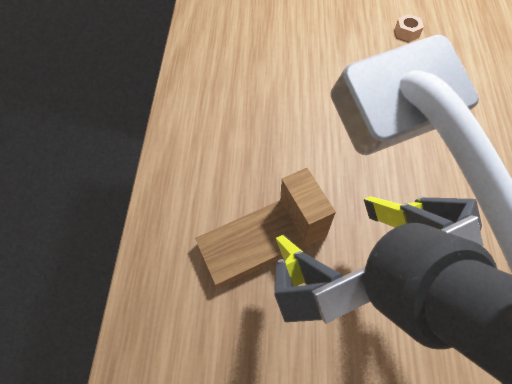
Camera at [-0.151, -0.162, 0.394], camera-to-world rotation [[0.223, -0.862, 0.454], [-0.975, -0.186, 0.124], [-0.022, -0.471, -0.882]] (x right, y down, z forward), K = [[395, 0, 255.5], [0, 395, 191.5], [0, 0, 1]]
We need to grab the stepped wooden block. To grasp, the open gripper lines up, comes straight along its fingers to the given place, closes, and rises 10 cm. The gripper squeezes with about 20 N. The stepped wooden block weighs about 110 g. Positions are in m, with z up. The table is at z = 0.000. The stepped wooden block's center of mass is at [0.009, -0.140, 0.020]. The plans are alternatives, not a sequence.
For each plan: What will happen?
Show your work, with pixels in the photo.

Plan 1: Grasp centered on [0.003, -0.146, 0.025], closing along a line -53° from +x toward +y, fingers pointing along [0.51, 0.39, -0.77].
Open fingertips: [245, 246] and [318, 214]
Their height above the table: 0.025 m
Way in: a finger hits the stepped wooden block at [334, 212].
Answer: A finger hits the stepped wooden block on the way in.

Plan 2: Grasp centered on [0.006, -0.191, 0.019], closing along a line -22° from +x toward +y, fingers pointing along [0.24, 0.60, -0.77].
Open fingertips: [306, 270] and [346, 207]
Their height above the table: 0.019 m
Way in: clear.
The fingers overlap it by 0.005 m from their tips.
They only catch its edge, so the first finger pushes it aside.
Answer: A finger catches its edge, and pushes it aside.

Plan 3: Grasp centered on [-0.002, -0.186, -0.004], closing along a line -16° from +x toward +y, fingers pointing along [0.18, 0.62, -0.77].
Open fingertips: [301, 286] and [334, 221]
Their height above the table: -0.004 m
Way in: a finger hits the table at [350, 220].
Answer: A finger hits the table on the way in.

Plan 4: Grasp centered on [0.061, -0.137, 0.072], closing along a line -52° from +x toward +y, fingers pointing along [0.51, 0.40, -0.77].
Open fingertips: [248, 171] and [324, 140]
Their height above the table: 0.072 m
Way in: clear.
Between the pads: nothing. They close 0.009 m to the side of it.
Answer: The fingers miss it, and close on air.

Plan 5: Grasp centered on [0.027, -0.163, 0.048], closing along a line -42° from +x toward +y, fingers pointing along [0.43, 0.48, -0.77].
Open fingertips: [271, 225] and [337, 180]
Their height above the table: 0.048 m
Way in: clear.
The fingers overlap it by 0.026 m from their tips.
Width at the pads: 0.032 m
Once gripped, the pads press on it head-on.
Weight: about 110 g
Center of mass: [278, 225]
The pads can hold that.
Answer: It's held firmly, and lifts cleanly.

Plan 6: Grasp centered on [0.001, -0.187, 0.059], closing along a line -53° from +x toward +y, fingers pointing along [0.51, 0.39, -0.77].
Open fingertips: [287, 244] and [366, 209]
Their height above the table: 0.059 m
Way in: clear.
Between the pads: nothing. They close 0.002 m short of it.
Answer: The fingers miss it, and close on air.
